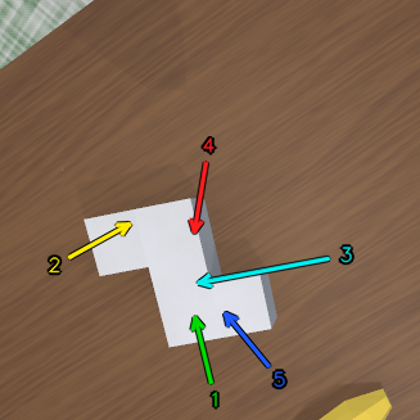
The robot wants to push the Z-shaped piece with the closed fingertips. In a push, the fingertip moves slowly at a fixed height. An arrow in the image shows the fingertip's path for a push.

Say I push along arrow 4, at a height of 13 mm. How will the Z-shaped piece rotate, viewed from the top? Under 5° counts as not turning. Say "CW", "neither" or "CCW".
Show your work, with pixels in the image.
The push goes from (205, 163) to (194, 231).
In the image, it goes mostly down.
The center of mass is at (187, 271).
The push's line passes through the center of mass.
Pushing down, through the center of mass, slides it with almost no turn.
Answer: neither
